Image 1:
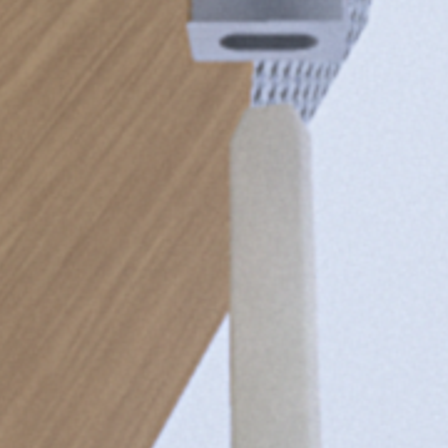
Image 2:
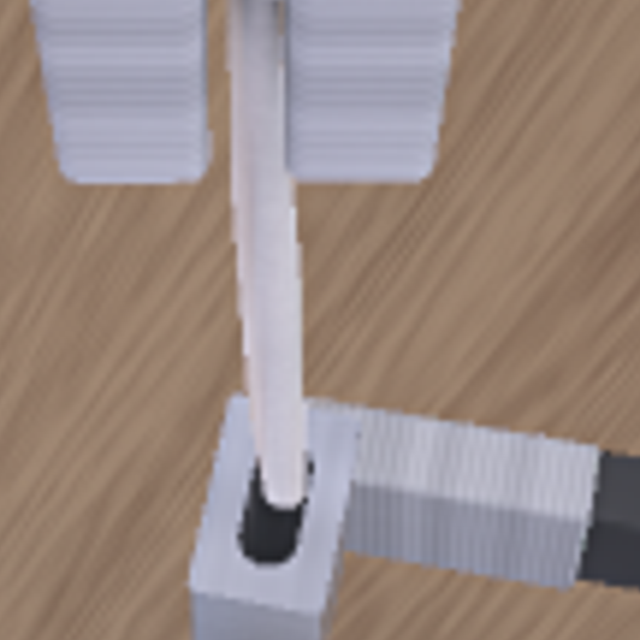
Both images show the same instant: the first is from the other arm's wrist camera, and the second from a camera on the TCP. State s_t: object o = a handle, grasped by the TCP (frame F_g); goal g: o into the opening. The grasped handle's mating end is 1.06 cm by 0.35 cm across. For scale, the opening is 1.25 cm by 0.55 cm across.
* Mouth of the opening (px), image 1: (268, 42)
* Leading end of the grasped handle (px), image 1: (269, 108)
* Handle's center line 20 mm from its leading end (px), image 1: (272, 274)
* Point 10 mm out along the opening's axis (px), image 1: (269, 118)
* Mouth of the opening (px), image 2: (276, 502)
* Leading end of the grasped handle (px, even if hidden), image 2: (278, 467)
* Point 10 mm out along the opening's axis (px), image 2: (278, 462)
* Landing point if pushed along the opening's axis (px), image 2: (276, 503)
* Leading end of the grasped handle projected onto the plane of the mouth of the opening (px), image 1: (268, 42)
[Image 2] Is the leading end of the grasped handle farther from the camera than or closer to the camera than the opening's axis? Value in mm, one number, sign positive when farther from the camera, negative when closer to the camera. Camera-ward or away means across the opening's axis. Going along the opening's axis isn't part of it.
0
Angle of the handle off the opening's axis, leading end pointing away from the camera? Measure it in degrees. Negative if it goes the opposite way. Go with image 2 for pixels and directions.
0
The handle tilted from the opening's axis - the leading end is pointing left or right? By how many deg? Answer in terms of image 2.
2° right
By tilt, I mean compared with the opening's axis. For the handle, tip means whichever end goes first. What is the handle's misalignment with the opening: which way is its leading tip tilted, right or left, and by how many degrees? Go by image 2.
Right, 2 degrees
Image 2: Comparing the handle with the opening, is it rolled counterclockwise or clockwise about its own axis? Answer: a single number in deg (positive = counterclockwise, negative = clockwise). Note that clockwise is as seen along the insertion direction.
22
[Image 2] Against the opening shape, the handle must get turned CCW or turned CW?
CW
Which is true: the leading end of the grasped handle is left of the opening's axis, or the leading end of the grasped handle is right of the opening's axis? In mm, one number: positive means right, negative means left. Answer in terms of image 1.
0
